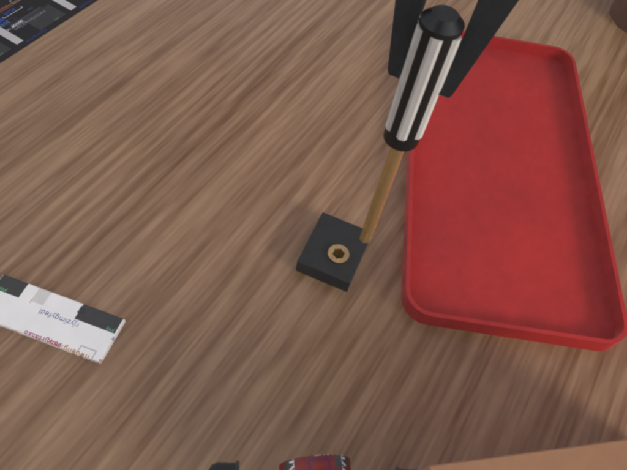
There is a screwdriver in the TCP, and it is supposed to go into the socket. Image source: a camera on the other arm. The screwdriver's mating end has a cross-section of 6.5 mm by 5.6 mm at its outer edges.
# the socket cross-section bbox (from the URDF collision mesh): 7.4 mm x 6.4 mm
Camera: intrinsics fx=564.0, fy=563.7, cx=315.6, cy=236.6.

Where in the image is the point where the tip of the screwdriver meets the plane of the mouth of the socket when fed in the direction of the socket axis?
x=357, y=261

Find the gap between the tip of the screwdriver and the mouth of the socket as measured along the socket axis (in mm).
24 mm

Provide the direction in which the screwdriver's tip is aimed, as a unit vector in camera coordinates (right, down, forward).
[-0.12, 0.53, 0.84]

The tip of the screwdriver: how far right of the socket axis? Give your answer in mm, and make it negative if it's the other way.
12

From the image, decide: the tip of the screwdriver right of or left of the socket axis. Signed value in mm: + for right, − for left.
12

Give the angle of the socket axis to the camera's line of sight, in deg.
32.0°

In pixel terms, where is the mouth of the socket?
x=338, y=253

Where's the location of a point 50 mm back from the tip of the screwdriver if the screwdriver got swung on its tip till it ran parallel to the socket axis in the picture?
x=384, y=182

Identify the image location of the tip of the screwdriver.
x=365, y=238

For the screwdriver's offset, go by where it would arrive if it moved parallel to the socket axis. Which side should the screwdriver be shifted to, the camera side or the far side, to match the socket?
The far side, 1 mm.

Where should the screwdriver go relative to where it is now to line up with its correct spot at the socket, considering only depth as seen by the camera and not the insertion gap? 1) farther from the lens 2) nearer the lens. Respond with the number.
1

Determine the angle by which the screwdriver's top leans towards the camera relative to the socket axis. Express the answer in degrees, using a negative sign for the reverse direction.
0.0
